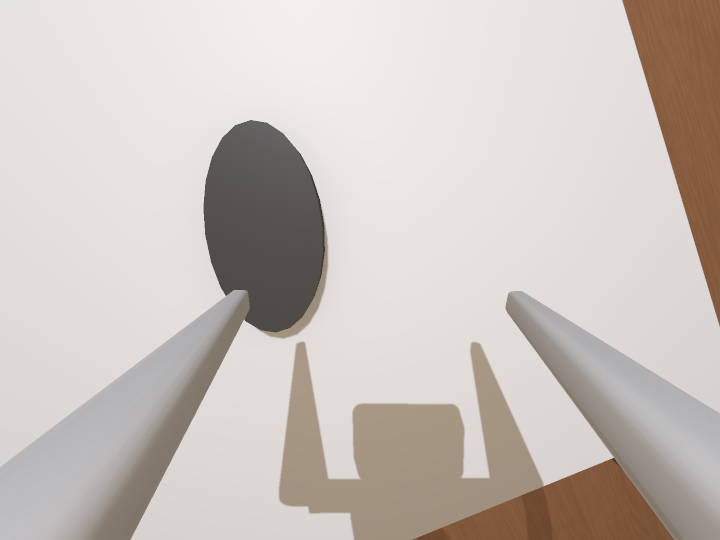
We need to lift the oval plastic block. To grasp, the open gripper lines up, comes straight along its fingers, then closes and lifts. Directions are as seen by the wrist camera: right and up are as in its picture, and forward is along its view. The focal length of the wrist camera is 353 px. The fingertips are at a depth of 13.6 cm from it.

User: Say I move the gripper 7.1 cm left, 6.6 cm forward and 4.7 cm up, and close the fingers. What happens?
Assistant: It's held firmly, and lifts cleanly.

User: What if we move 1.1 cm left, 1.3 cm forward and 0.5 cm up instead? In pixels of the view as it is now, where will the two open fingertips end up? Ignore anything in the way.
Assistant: (231, 285) and (468, 286)

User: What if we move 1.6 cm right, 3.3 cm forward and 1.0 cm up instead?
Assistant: (304, 273) and (512, 274)

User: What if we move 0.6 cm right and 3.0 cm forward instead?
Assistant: (282, 294) and (492, 295)

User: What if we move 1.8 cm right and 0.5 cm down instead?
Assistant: (295, 312) and (552, 313)
